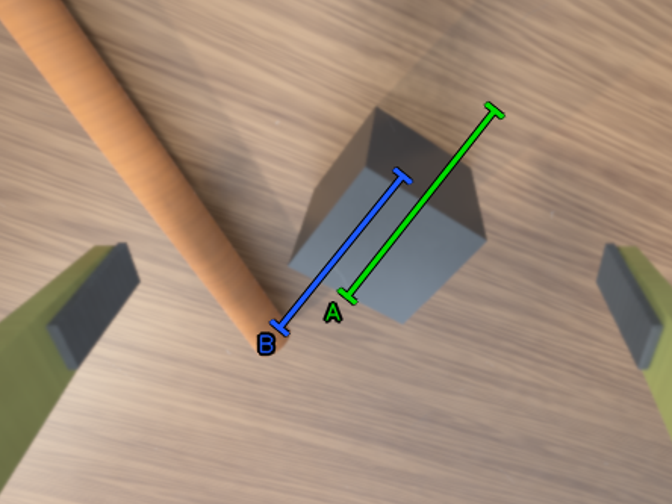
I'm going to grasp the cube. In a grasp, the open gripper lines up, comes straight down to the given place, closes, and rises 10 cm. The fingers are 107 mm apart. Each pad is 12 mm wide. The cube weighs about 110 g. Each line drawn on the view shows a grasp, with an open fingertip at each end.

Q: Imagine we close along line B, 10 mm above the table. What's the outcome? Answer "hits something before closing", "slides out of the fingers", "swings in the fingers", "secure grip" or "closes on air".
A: hits something before closing
